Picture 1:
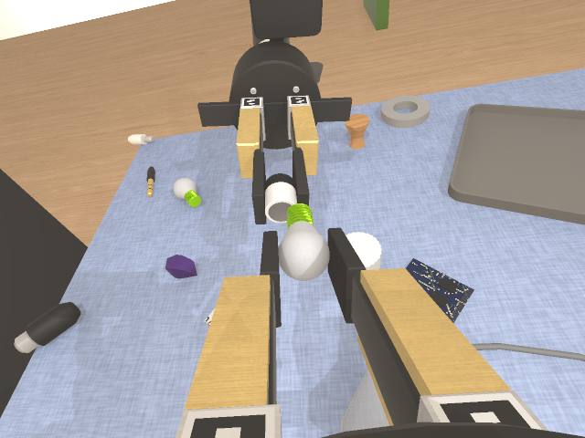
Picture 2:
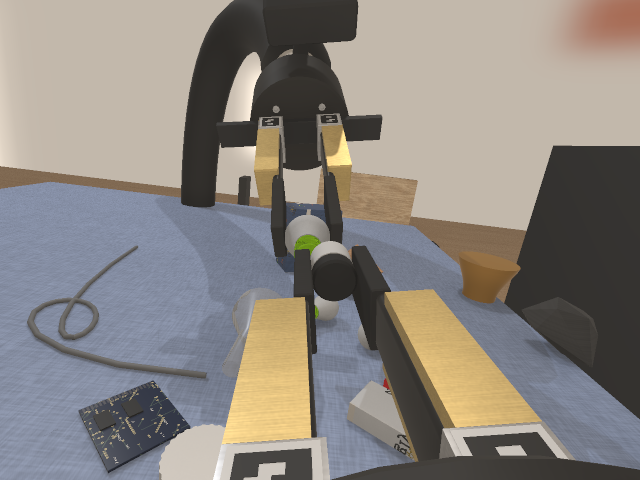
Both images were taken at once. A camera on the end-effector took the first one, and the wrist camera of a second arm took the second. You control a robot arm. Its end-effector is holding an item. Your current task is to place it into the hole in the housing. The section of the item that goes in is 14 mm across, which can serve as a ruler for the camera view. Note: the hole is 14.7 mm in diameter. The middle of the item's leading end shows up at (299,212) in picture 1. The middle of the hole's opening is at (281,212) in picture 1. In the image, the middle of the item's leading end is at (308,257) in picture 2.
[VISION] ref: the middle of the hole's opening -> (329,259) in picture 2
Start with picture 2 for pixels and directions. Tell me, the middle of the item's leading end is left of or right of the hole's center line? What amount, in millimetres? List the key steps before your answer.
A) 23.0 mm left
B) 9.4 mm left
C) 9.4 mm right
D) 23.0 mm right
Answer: Leading end at (308,257), hole at (329,259)
Gap along the axis ≈ 1.5 mm
Pushed straight in, it lands at (308,258)
Its miss has a component of 20.4 px left
Scale that way ≈ 2.18 px/mm
Offset = 20.4 / 2.18 = 9.4 mm
Answer: B
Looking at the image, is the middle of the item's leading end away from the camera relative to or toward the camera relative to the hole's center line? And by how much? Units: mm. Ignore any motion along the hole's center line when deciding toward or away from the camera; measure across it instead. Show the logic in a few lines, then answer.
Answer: Picture 2: leading end at (308,257), hole at (329,259)
Picture 1: leading end at (299,212), hole at (281,212)
Let g be the gap along the axis, d the offset away from picture 2's camera, and s the offset to the right in picture 2
s ≈ -9.4 mm
In picture 2 it looks 3.2 mm out along the axis: 0.38 g - 0.92 d - 0.07 s = 3.2
In picture 1 it looks 0.4 mm out along the axis: 0.69 g + 0.71 d - 0.09 s = 0.4
Solving: g = 1.5 mm, d = -2.1 mm
Answer: 2.1 mm toward
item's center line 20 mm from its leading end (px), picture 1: (302,239)
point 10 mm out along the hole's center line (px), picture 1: (282,225)
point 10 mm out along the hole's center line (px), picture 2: (328,252)
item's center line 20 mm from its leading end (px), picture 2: (307,243)
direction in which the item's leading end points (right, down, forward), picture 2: [0.04, 0.34, -0.94]
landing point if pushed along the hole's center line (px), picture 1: (298,210)
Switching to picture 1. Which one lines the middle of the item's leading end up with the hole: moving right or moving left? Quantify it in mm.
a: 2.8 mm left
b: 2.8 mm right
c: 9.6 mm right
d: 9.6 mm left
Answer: d
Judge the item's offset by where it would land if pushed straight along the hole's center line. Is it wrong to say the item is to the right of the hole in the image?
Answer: No
